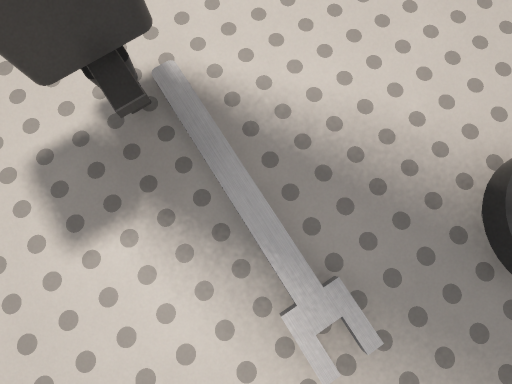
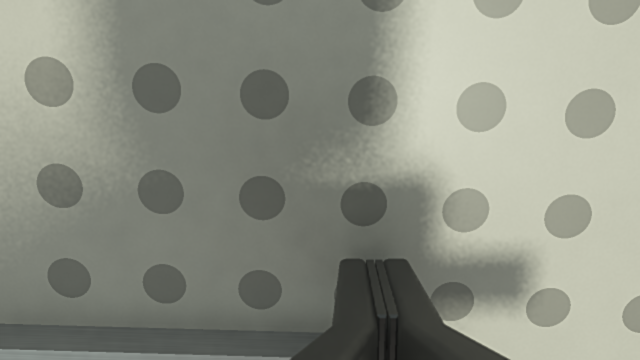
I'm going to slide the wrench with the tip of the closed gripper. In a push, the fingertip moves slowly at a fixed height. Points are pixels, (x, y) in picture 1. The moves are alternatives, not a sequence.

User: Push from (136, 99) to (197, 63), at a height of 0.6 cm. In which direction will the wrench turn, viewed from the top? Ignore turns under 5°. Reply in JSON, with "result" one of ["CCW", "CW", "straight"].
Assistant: {"result": "CW"}

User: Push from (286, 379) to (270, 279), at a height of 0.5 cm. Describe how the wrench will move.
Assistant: It slides along with almost no turn.

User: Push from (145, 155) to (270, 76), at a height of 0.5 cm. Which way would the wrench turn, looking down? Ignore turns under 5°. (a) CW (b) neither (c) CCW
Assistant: a

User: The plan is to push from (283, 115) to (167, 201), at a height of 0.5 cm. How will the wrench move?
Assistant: It slides, and turns counterclockwise by about 30° (seen from above).

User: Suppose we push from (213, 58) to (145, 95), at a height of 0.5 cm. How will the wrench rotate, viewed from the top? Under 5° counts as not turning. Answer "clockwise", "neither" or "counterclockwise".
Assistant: counterclockwise

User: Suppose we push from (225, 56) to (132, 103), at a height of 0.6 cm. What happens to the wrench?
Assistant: It slides, and turns counterclockwise by about 15° (seen from above).

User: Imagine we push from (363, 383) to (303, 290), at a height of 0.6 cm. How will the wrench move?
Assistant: It slides along with almost no turn.

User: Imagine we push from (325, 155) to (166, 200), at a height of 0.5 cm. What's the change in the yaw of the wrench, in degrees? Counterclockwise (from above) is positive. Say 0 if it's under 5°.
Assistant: 29

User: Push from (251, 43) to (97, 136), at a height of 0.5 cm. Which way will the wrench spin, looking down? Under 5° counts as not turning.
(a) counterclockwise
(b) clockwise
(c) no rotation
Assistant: a
